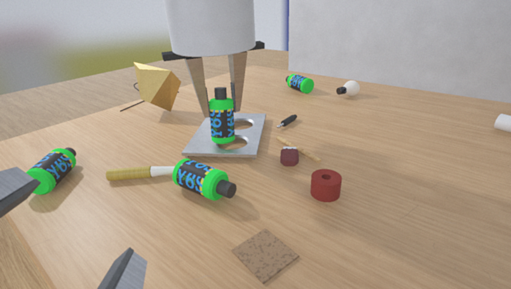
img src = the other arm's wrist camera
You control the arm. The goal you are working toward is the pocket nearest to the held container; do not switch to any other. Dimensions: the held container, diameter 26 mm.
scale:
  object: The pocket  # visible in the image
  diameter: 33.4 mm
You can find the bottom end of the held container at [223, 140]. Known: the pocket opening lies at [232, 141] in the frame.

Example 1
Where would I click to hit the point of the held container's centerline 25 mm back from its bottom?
[222, 119]

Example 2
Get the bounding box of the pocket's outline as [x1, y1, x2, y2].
[217, 135, 247, 148]

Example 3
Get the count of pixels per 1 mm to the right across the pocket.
0.9

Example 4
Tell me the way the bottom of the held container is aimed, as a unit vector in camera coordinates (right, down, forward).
[0.02, 0.95, 0.32]

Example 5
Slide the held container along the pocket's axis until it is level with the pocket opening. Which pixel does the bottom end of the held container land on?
[223, 143]

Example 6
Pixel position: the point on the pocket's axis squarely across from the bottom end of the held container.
[232, 139]

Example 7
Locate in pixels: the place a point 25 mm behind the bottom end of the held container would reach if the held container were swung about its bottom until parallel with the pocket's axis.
[221, 120]

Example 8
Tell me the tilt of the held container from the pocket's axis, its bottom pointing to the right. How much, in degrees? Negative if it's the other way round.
-2

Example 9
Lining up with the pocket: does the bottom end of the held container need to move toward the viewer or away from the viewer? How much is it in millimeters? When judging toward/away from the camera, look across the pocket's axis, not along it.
Can't tell exactly from this view: somewhere between 1.0 mm toward and 10.0 mm away. I'd look again from closer, or from another side.

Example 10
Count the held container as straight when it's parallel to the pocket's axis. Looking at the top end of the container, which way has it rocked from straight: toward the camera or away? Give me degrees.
Away from the camera, 9°

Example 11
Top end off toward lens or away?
away
